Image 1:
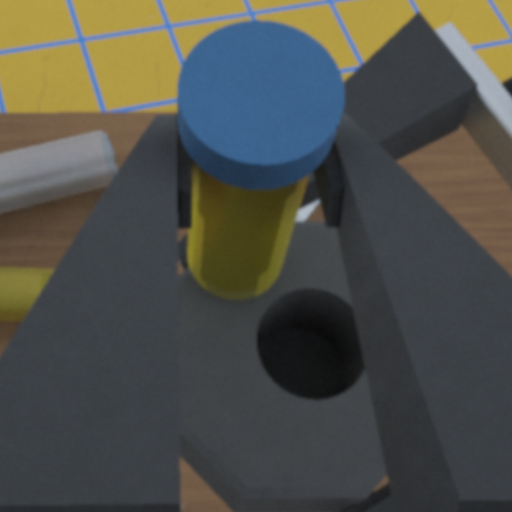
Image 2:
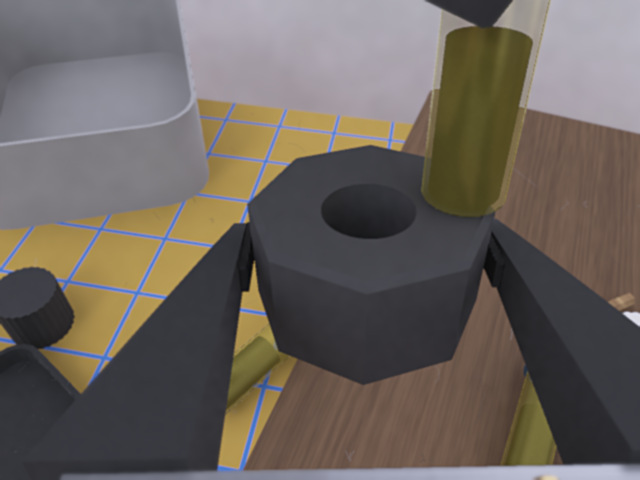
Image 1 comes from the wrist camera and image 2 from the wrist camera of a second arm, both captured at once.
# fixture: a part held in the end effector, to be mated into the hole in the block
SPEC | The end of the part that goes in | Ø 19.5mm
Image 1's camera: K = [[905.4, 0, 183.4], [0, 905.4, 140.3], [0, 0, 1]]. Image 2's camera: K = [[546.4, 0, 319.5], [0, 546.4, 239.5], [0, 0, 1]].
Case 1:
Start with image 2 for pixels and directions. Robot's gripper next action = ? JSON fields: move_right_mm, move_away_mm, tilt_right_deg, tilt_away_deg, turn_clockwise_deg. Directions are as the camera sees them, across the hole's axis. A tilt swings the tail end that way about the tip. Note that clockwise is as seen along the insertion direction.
{"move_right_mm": -21.3, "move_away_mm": -9.1, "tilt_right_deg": 0, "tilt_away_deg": 0, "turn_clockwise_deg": 0}
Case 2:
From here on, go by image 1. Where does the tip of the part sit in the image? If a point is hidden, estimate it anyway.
(235, 255)
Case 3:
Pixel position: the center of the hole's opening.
(312, 342)
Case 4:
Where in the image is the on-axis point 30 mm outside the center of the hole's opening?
(336, 294)
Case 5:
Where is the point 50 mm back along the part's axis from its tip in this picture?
(252, 143)
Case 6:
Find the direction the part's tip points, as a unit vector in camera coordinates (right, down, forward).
[0.00, 0.46, 0.89]
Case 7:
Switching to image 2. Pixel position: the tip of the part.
(462, 195)
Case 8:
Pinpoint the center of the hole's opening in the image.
(368, 209)
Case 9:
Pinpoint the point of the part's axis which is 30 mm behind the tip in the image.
(483, 72)
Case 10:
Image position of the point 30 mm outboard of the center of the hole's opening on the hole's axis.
(373, 85)
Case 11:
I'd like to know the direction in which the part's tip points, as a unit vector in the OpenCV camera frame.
[0.02, 0.78, 0.62]
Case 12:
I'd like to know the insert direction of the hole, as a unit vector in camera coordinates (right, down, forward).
[0.02, 0.78, 0.62]
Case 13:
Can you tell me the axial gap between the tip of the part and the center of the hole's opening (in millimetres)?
0.1 mm
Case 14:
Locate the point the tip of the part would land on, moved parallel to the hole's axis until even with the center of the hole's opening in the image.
(462, 196)
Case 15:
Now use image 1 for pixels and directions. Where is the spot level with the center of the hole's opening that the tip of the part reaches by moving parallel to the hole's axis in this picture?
(235, 255)
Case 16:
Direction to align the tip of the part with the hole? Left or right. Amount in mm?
right, 19.6 mm
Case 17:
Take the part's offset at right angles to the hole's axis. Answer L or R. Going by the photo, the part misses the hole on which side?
L
